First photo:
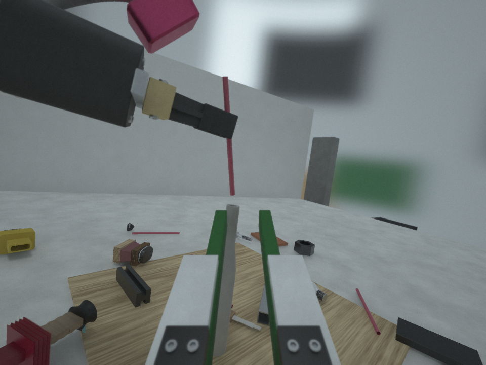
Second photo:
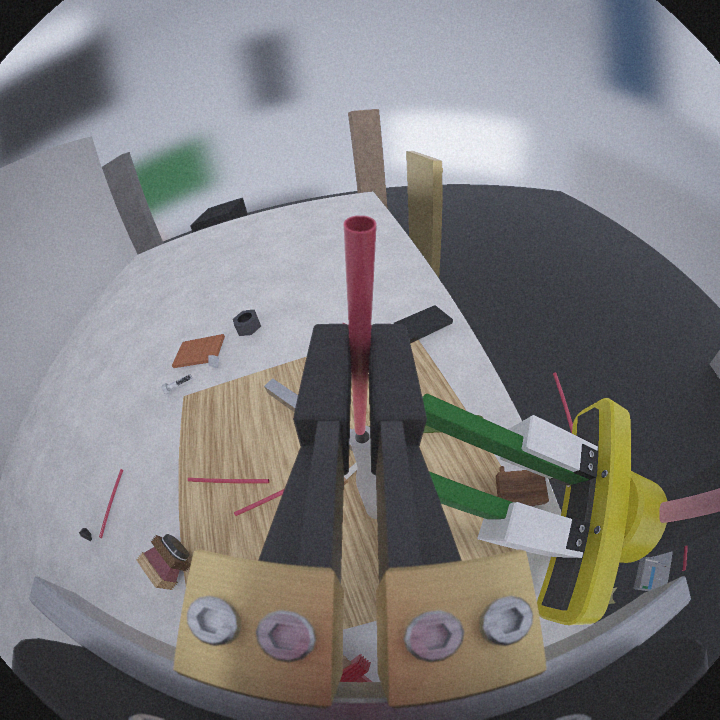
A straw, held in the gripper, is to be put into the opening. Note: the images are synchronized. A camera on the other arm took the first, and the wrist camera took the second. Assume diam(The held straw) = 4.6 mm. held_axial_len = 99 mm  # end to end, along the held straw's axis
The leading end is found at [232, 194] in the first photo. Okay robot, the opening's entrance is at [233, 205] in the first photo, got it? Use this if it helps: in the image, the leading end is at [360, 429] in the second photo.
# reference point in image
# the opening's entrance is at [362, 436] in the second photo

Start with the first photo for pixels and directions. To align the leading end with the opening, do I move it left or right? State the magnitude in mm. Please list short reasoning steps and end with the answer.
Leading end at [232, 194], opening at [233, 205]
Gap along the axis ≈ 10.2 mm
Pushed straight in, it lands at [231, 205]
Its miss has a component of 2.0 px left
Scale that way ≈ 1.09 px/mm
Offset = 2.0 / 1.09 = 1.8 mm
Answer: Right, 1.8 mm

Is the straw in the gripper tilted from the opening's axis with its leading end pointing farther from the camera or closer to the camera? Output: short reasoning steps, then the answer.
If it were straight, the straw would be seen about 82° from end-on
It's seen about 71° from end-on
Its top leans 82 - 71 = 11° closer to the camera, so its leading end points farther from the camera
Answer: Farther

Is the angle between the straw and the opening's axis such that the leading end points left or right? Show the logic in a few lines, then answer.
Leading end at [232, 194]
50 mm back along its center line: [229, 139]
If it were straight, that would be at [239, 139]
The difference has a component of 9.9 px left
At about 1.14 px/mm, that's 9.9 / 1.14 = 8.7 mm
Its top leans asin(8.7 / 50) = 10° that way, so its leading end points right
Answer: Right

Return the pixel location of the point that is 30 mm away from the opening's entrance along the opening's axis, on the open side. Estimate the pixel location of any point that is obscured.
[237, 173]

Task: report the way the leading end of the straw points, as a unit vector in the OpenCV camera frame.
[0.05, 0.96, 0.27]

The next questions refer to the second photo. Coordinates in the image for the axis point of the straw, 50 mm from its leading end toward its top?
[360, 380]

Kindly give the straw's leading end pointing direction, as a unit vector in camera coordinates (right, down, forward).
[0.00, 0.49, 0.87]

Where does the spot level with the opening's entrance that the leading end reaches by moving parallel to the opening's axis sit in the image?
[362, 440]

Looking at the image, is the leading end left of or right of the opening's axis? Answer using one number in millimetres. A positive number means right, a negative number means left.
-0.4

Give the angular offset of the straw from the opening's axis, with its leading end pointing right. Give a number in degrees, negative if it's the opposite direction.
-3
